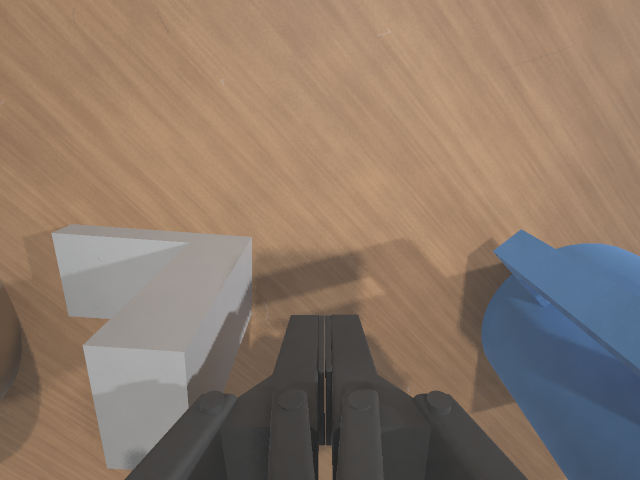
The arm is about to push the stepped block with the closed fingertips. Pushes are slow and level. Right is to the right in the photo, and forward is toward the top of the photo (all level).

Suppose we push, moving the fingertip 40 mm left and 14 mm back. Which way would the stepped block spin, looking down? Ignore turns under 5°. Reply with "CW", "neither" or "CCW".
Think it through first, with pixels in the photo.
The push goes from (324, 348) to (197, 384).
In the photo, it goes mostly left.
The center of mass is at (177, 308). Projected to the push's height, it's at (149, 344).
The push's line passes below the center of mass.
Pushing left, below the center of mass, turns it clockwise.
Answer: CW

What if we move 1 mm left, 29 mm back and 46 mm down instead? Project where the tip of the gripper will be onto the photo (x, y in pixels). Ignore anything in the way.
(321, 336)

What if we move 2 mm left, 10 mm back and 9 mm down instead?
(318, 356)

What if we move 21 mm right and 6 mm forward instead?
(395, 331)

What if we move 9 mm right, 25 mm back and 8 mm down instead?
(348, 392)
